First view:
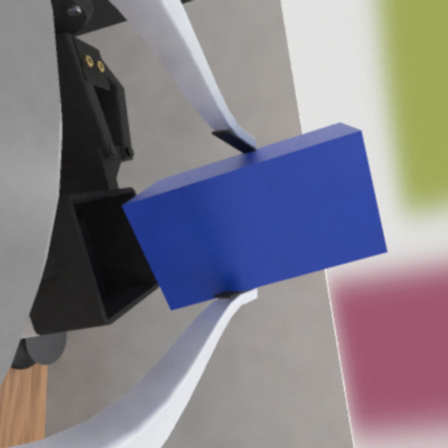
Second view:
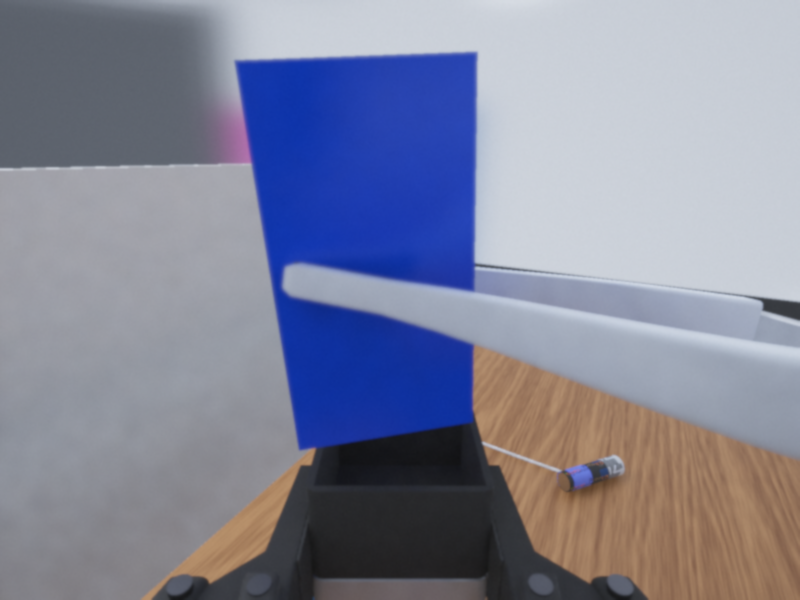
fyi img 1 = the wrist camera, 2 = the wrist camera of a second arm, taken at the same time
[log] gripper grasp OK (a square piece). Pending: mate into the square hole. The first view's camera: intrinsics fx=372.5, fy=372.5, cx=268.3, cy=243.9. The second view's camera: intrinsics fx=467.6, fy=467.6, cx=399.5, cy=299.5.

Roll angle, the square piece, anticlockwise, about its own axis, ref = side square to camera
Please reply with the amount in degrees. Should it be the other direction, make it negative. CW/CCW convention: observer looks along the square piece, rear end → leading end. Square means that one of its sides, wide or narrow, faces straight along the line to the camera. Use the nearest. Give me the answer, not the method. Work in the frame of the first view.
+15
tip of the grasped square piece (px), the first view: (164, 239)
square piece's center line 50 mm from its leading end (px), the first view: (296, 200)
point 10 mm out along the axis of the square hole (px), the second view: (399, 401)
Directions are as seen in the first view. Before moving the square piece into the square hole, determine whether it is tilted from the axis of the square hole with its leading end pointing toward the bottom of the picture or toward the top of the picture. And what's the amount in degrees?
down, 6 deg
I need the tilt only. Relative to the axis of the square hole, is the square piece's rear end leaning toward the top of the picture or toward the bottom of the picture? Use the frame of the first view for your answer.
up
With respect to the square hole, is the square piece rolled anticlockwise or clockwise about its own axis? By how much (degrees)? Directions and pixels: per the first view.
anticlockwise, 11 deg
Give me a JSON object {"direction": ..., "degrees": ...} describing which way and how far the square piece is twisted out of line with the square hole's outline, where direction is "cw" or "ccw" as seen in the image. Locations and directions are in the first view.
{"direction": "ccw", "degrees": 11}
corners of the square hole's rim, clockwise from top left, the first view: (71, 200), (133, 191), (158, 283), (107, 320)
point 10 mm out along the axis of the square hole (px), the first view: (147, 243)
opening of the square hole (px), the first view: (122, 248)
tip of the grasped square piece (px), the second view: (376, 388)
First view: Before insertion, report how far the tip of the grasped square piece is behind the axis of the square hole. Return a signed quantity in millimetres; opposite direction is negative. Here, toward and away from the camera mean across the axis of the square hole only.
+6.1
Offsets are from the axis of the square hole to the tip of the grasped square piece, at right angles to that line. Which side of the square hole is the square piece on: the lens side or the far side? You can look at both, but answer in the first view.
the far side
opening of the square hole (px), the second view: (399, 435)
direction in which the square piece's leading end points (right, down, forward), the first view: [-0.95, 0.27, 0.13]
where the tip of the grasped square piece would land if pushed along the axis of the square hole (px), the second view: (376, 434)
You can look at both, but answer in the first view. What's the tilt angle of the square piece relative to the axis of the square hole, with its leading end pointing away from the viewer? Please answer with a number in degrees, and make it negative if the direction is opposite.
-2
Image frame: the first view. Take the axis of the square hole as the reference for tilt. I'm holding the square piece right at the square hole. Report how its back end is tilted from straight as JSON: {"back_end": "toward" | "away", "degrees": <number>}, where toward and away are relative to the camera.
{"back_end": "away", "degrees": 2}
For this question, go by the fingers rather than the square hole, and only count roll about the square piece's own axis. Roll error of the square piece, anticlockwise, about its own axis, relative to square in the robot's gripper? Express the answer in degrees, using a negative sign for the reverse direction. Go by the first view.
+21
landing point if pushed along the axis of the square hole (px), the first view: (130, 246)
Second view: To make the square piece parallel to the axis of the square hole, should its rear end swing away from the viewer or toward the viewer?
away
